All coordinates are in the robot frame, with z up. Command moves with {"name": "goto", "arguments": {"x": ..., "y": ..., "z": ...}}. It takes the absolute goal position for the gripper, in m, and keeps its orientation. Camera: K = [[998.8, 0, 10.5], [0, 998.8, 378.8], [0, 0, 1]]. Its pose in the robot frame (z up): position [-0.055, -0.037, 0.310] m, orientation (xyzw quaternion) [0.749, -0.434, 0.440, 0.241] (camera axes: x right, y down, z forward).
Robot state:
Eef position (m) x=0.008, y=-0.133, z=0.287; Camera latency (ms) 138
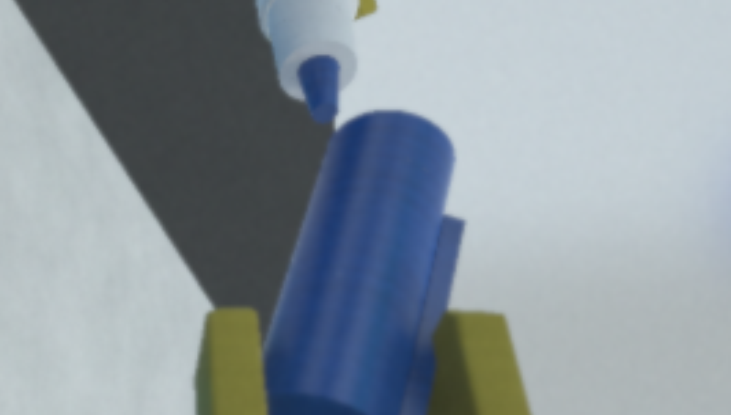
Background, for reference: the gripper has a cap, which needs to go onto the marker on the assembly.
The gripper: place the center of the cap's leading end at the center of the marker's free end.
{"name": "goto", "arguments": {"x": 0.019, "y": -0.135, "z": 0.278}}
